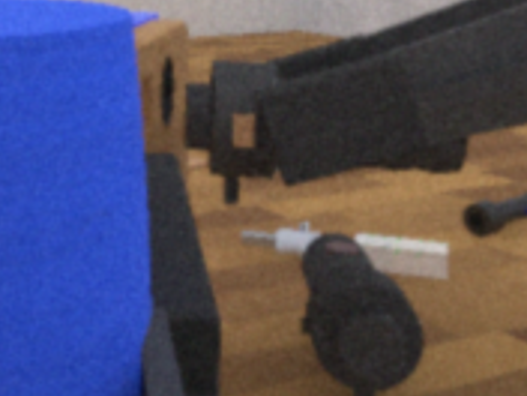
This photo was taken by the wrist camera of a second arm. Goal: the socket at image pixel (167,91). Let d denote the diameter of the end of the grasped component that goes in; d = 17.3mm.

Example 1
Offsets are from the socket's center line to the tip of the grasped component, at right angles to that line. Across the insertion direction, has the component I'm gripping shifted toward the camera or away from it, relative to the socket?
It has shifted toward the camera.
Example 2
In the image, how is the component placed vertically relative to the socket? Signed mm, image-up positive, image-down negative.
-6.2 mm
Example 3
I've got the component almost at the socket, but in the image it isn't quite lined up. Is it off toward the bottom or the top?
bottom
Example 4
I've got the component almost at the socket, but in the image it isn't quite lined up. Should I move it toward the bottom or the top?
top
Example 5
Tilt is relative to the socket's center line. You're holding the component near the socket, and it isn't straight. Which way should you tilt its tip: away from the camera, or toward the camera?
away
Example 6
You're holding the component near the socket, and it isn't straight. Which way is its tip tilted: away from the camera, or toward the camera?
toward
